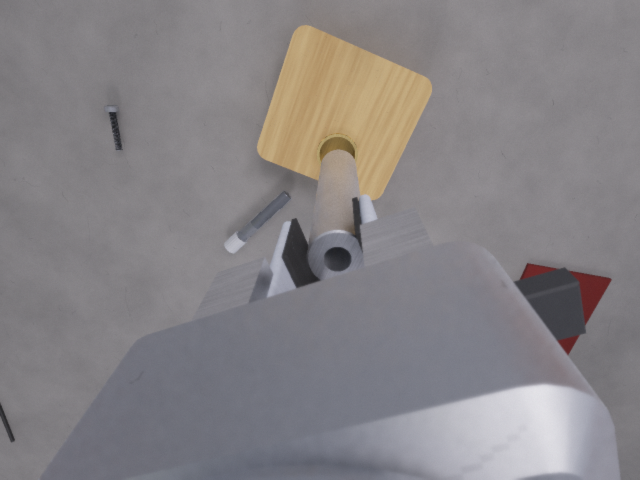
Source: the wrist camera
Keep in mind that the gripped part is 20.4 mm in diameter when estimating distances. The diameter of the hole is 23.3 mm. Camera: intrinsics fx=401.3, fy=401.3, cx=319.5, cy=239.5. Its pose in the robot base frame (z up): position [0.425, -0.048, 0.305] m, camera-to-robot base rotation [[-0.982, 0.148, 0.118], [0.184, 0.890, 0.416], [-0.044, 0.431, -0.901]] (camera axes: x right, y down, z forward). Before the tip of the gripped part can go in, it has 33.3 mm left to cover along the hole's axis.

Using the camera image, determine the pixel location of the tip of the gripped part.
[338, 167]
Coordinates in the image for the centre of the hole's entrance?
[337, 154]
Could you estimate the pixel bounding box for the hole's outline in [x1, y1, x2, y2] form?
[319, 136, 355, 172]
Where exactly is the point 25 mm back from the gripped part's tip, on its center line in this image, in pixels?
[338, 180]
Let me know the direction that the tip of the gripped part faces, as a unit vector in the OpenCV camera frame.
[0.04, -0.43, 0.90]
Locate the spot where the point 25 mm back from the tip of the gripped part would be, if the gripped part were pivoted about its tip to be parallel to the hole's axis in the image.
[338, 180]
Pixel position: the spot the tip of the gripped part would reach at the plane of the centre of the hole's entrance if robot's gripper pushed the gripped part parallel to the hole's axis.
[338, 153]
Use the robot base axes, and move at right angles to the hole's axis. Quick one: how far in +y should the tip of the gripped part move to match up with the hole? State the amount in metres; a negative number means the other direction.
0.0007
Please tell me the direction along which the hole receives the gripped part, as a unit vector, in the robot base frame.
[0.00, 0.00, -1.00]
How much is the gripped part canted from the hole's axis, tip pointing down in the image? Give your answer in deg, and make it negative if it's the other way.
0
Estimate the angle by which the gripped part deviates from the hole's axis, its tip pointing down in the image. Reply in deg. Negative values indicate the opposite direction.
0
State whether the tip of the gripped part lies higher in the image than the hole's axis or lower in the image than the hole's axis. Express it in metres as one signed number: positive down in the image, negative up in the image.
-0.0009
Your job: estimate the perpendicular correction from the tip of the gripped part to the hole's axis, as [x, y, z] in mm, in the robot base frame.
[0.9, 0.7, 0.0]
